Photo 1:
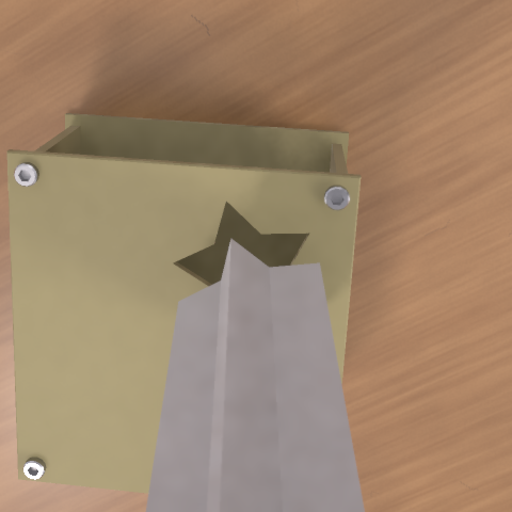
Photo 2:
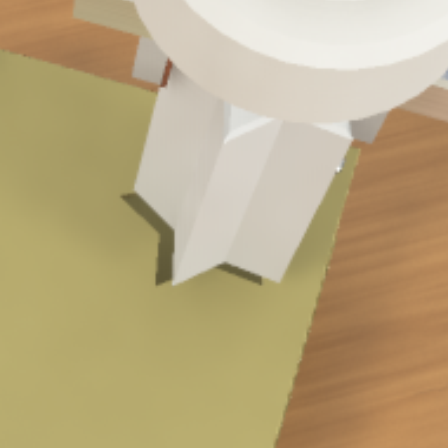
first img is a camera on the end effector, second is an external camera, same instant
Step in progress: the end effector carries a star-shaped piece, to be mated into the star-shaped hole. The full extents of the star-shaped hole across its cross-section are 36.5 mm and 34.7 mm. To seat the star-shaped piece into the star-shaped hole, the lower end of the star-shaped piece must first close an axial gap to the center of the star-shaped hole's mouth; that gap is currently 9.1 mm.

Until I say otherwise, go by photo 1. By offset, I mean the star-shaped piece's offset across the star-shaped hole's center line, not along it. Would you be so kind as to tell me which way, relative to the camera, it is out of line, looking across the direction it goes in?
Away from the camera
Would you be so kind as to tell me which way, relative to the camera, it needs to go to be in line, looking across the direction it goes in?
Toward the camera
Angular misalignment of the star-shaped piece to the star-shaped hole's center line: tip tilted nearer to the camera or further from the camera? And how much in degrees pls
Nearer, 8°
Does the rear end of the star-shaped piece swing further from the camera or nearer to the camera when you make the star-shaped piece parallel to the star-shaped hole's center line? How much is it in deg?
Nearer, 8°
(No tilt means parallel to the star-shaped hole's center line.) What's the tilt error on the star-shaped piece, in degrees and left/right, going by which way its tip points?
6° left
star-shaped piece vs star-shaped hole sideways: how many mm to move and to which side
3.5 mm, left
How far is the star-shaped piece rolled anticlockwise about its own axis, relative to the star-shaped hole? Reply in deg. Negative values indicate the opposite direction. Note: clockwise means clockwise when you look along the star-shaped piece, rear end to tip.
2
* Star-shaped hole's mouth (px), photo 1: (246, 269)
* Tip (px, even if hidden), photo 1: (255, 298)
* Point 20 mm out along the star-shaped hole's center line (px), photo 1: (238, 310)
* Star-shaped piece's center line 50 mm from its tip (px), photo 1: (259, 484)
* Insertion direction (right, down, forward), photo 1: [0.08, -0.21, 0.97]
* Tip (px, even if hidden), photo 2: (220, 215)
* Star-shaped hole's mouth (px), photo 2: (206, 220)
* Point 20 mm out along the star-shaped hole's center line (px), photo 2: (213, 174)
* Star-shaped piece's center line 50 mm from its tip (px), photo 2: (253, 130)
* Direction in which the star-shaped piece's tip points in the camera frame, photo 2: [-0.09, 0.27, 0.96]
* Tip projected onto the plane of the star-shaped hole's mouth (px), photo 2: (217, 236)
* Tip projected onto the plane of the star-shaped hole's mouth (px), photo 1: (258, 280)
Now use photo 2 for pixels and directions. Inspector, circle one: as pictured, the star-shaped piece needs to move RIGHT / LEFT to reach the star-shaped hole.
Left
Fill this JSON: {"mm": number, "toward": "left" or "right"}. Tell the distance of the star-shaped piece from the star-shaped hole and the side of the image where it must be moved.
{"mm": 2.8, "toward": "left"}
